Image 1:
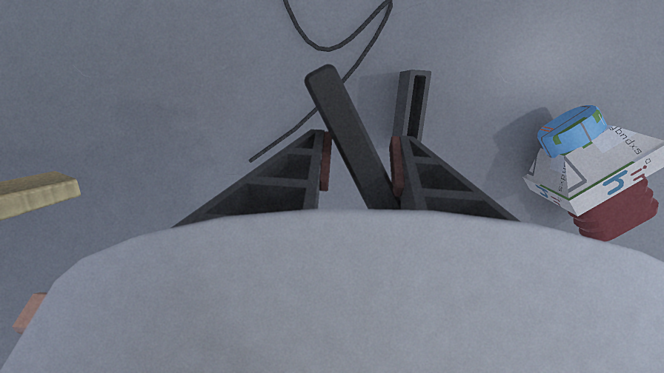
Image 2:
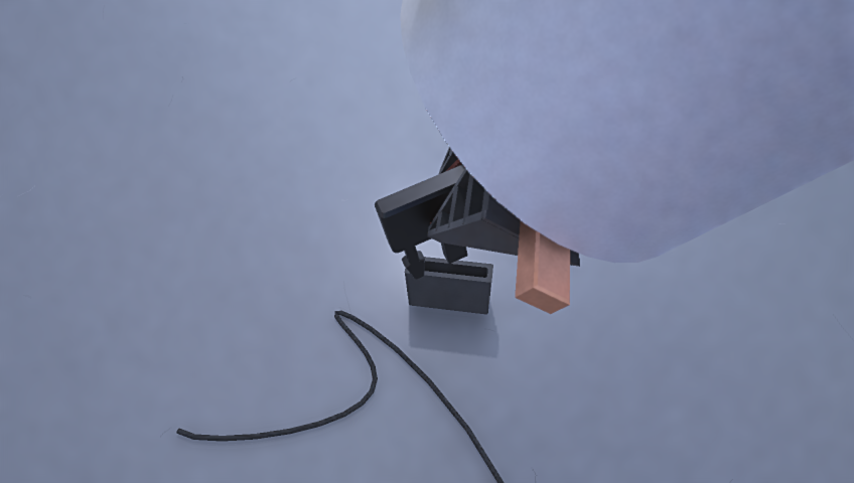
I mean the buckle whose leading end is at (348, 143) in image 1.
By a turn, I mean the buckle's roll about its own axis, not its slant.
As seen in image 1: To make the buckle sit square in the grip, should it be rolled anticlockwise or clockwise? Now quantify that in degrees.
Clockwise, 31.2 degrees
